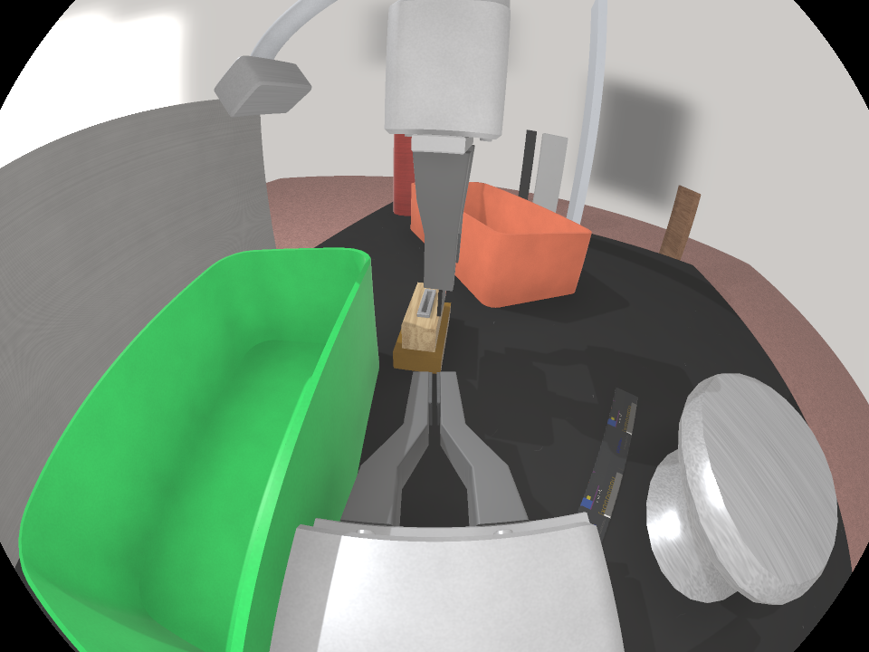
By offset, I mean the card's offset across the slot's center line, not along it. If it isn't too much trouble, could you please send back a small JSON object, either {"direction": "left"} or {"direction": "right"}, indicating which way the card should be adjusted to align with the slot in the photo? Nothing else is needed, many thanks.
{"direction": "left"}

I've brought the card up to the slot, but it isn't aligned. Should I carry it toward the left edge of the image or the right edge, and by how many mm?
The left edge, 8.6 mm

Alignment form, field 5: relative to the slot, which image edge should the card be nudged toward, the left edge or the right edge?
Left edge

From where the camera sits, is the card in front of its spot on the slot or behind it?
in front

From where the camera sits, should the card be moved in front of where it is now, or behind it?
behind

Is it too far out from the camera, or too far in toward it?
Too far in toward the camera, 8.6 mm.
